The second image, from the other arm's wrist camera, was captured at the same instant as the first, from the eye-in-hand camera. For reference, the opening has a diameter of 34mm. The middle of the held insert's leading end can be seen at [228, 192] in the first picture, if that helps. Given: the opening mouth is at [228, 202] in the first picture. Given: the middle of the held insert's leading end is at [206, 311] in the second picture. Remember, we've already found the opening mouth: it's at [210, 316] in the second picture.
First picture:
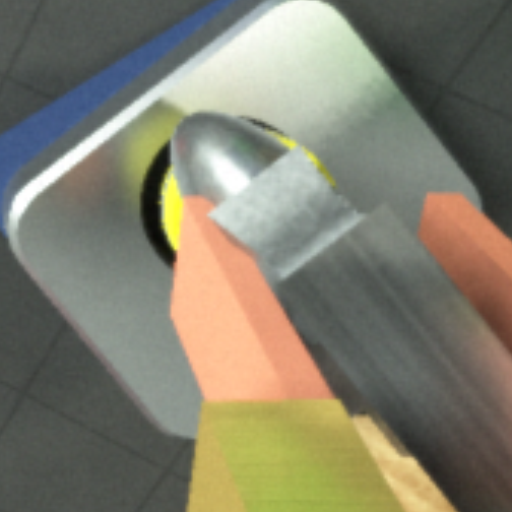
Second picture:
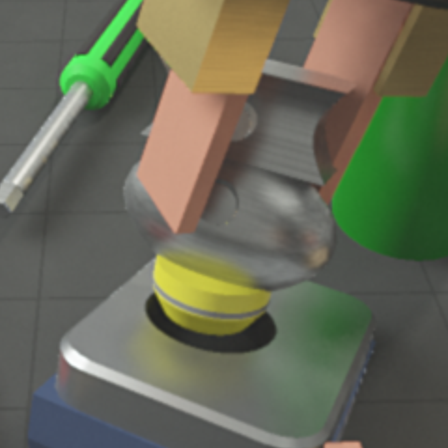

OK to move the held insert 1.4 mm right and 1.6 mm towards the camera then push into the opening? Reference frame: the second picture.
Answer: Yes. It's already straight, so go ahead.
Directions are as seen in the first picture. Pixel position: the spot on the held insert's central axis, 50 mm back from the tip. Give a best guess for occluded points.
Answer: [365, 315]
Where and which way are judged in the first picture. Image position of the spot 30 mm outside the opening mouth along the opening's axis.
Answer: [297, 268]
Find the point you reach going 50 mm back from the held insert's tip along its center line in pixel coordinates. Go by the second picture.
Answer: [242, 136]
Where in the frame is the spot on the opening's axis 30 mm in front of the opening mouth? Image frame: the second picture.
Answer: [232, 214]
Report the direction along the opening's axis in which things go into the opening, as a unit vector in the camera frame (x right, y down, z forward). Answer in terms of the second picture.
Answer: [-0.15, 0.92, 0.37]
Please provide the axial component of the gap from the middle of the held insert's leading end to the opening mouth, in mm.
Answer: 0.2 mm
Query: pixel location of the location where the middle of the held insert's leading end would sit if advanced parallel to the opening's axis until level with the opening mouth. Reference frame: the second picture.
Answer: [206, 312]
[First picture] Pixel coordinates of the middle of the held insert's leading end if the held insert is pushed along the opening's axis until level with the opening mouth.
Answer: [227, 192]
